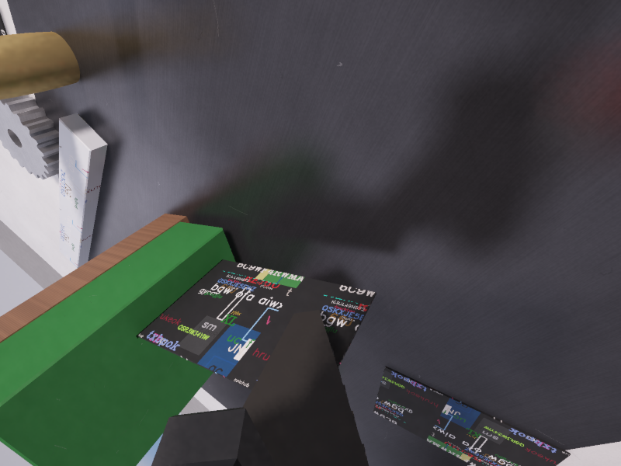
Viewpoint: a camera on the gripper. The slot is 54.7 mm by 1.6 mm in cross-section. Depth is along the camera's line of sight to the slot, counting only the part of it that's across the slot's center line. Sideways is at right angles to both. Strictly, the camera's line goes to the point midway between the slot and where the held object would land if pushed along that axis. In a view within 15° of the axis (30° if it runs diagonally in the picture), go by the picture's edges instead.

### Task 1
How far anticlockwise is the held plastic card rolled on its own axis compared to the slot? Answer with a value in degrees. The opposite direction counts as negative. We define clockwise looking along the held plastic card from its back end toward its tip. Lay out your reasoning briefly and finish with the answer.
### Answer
Across its tip, its midline runs from (140, 333) to (221, 261)
Matched to the slot, that would run from (140, 333) to (221, 261)
So it's rolled about 0°
Answer: 0

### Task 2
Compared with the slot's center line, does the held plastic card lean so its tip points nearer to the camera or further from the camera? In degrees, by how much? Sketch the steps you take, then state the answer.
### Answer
Tip at (185, 293)
50 mm back along its center line: (267, 319)
If it were straight, that would be at (267, 319)
The difference has a component of 0.2 px further from the camera
At about 1.42 px/mm, that's 0.2 / 1.42 = 0.1 mm
Its back end leans asin(0.1 / 50) = 0° that way
Answer: 0°
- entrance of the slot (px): (185, 294)
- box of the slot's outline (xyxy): [137, 259, 222, 337]
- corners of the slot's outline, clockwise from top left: (137, 334), (221, 259), (222, 262), (139, 337)
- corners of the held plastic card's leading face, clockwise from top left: (140, 333), (221, 261), (221, 262), (141, 334)
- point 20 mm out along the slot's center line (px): (214, 303)
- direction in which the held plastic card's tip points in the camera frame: [-0.85, -0.11, 0.51]

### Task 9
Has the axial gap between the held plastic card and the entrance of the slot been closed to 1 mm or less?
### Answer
yes
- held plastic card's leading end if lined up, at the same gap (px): (185, 294)
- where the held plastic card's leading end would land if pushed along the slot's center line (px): (185, 293)
